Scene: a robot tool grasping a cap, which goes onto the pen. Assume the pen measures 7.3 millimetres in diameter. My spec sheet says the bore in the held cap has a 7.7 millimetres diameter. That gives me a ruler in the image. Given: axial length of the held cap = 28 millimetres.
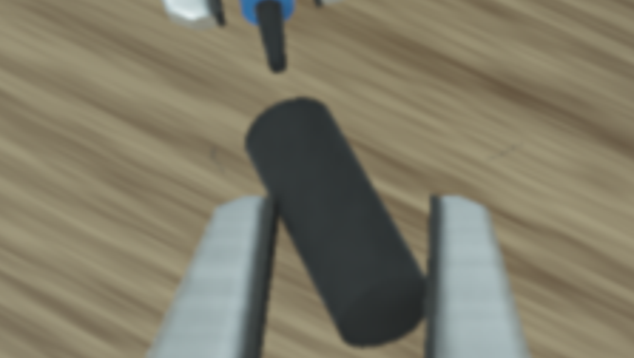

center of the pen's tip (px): [278, 67]

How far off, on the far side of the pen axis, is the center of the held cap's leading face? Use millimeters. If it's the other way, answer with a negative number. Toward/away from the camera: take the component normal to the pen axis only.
-2

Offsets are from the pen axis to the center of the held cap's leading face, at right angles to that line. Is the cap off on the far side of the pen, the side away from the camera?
No
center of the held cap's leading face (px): [287, 130]
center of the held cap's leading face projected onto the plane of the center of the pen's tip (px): [275, 56]

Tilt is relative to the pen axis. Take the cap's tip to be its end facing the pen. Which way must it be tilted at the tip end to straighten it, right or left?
right

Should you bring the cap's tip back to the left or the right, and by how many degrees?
The right, 13.9°
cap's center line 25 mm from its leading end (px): [374, 290]
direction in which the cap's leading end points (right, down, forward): [-0.45, -0.65, 0.61]
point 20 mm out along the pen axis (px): [299, 198]
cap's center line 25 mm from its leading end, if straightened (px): [318, 315]

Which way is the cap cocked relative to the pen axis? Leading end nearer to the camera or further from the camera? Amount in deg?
further, 3.6°
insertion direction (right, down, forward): [-0.22, -0.75, 0.62]
